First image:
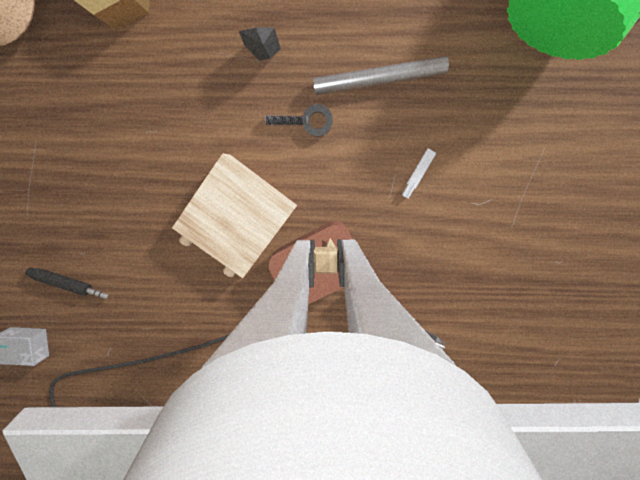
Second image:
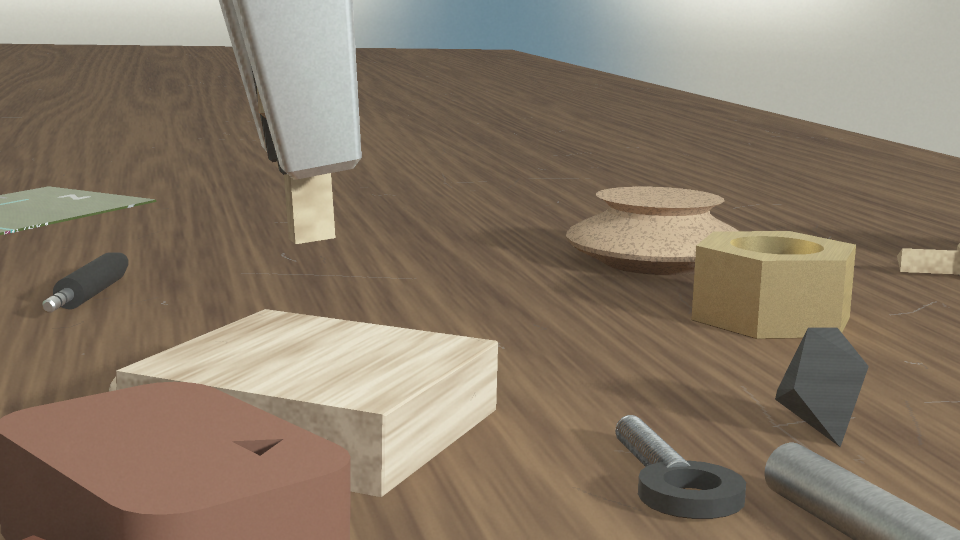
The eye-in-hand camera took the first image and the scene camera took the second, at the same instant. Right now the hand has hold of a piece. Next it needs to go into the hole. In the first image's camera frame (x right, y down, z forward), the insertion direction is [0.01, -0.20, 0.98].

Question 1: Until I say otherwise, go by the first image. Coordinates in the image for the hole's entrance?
[325, 246]
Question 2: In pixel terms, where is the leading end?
[330, 246]
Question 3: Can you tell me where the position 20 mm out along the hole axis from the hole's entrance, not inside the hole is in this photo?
[325, 254]
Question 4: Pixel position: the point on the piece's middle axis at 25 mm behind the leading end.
[325, 261]
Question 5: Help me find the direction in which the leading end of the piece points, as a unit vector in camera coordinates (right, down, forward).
[0.11, -0.25, 0.96]
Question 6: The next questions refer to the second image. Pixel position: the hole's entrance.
[258, 445]
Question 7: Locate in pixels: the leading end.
[306, 240]
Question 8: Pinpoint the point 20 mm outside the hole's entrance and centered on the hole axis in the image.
[257, 319]
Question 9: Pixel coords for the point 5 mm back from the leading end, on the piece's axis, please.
[304, 206]
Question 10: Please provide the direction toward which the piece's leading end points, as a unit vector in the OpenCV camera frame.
[0.05, 0.99, 0.14]
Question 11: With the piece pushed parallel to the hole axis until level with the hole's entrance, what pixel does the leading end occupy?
[306, 447]
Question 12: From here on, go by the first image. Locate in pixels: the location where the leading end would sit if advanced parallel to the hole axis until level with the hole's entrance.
[329, 234]
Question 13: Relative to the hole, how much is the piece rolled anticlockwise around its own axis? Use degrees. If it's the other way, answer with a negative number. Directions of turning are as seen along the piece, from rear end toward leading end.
-26
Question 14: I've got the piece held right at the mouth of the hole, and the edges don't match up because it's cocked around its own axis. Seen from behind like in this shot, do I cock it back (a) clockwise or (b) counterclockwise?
b
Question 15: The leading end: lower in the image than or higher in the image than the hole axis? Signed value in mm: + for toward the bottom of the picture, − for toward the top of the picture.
-7.1
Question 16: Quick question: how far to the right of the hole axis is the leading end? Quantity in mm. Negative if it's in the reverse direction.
2.3
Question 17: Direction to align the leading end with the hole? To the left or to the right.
left
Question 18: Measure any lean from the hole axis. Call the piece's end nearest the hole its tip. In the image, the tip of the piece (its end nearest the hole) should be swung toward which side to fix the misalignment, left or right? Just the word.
left
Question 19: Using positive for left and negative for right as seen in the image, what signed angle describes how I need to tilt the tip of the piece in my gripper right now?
6°
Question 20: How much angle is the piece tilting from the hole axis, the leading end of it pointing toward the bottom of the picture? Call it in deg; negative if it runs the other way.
-3
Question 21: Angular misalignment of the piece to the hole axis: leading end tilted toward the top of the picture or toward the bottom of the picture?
up
